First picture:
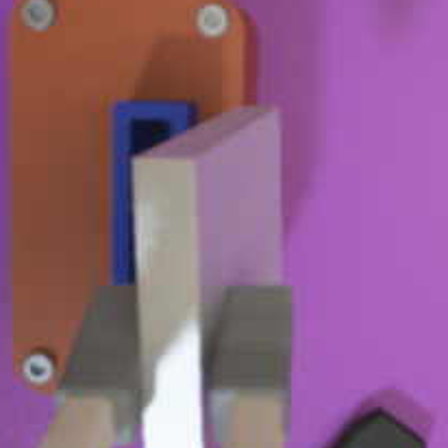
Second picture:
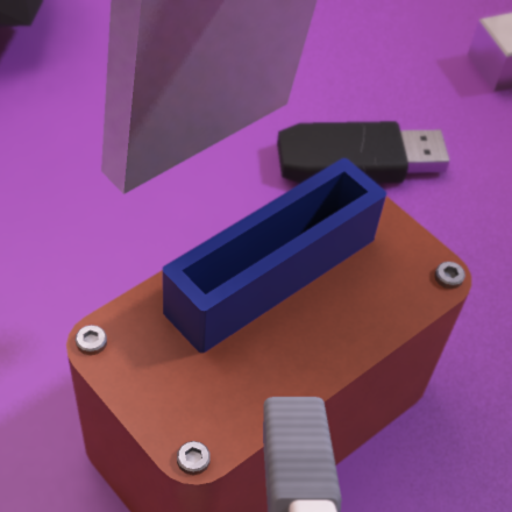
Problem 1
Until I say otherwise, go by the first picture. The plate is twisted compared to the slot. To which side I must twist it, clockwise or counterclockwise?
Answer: Clockwise
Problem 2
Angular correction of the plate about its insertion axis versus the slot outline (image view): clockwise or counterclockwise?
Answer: clockwise
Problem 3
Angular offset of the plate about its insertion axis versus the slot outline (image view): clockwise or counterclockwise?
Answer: counterclockwise
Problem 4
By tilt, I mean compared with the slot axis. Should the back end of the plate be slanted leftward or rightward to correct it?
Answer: It should be slanted rightward.
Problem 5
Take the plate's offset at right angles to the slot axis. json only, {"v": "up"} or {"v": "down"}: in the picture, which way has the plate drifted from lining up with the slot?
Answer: {"v": "up"}
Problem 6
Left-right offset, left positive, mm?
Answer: -19.6 mm
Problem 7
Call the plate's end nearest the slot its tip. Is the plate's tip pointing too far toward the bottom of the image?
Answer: No
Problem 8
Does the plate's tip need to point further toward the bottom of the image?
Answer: Yes
